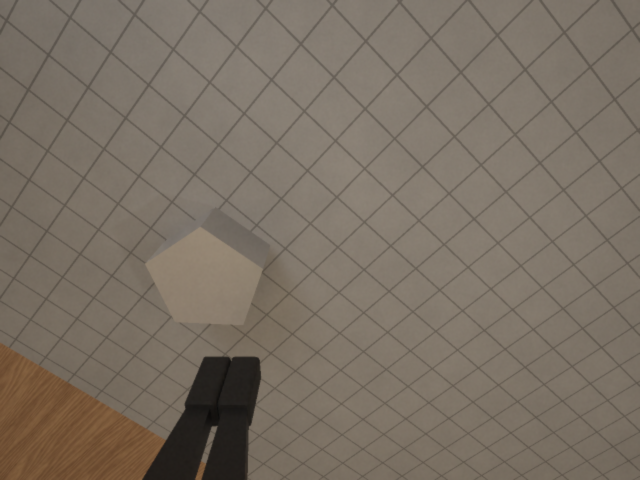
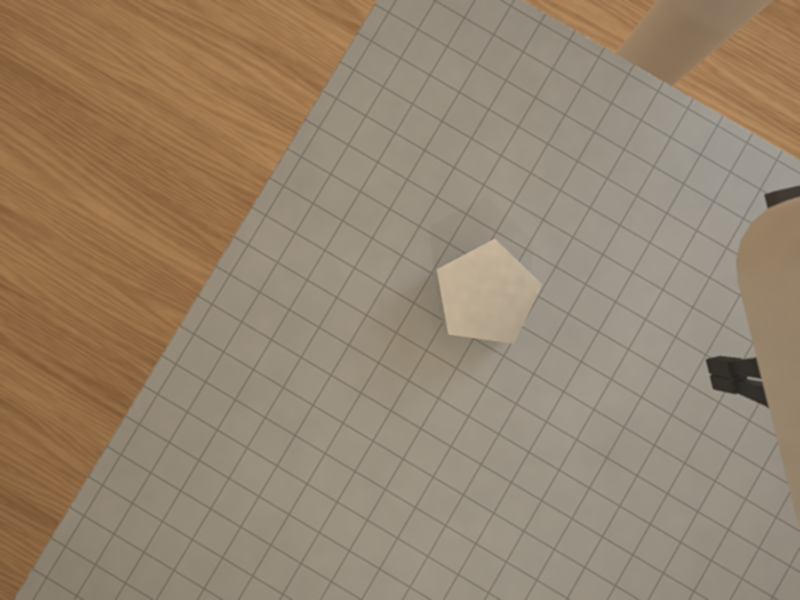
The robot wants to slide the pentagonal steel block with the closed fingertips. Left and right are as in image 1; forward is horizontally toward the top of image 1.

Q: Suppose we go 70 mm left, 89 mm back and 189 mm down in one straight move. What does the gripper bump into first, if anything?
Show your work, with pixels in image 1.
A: Path of the gripper's tip: (232, 367) to (205, 285)
Height above the table: 189 mm to 0 mm
After 178 mm, a finger hits the pentagonal steel block at (204, 287).
Answer: The pentagonal steel block
